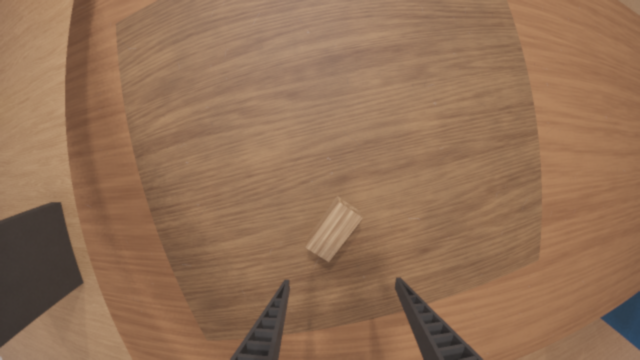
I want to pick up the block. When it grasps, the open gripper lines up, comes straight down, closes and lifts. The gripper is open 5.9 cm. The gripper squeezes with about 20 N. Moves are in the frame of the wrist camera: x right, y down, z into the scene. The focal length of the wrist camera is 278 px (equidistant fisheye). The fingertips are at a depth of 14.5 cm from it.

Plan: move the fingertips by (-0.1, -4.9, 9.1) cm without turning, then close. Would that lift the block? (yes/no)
no

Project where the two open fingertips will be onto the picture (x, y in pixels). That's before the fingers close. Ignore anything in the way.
(298, 189) and (367, 189)

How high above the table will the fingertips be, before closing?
0.9 cm

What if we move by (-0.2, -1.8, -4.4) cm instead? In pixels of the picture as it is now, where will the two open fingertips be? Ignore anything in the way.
(271, 283) and (420, 280)

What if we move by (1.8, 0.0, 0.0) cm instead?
(321, 285) and (424, 280)
